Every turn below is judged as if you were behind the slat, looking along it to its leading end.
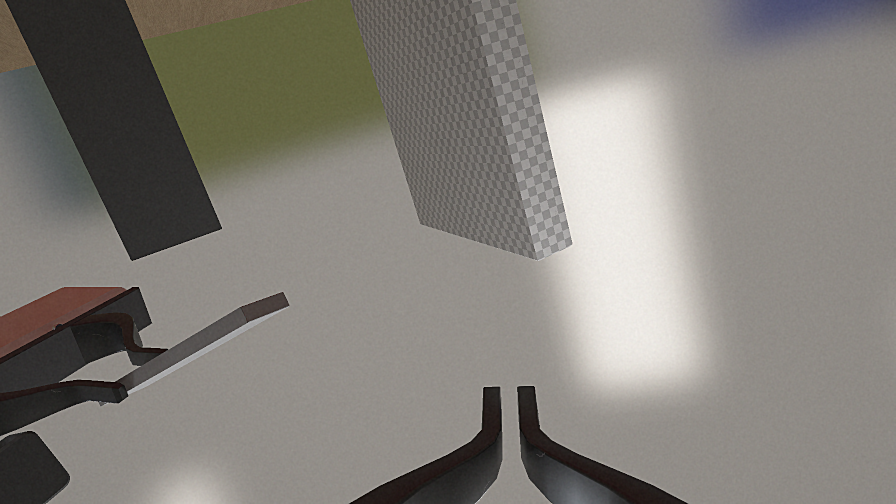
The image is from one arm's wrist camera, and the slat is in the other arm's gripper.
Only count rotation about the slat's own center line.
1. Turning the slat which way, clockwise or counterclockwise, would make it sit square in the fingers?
Clockwise

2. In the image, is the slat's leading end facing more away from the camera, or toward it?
Toward

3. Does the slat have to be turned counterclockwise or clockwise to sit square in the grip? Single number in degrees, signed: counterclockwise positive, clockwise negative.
-13
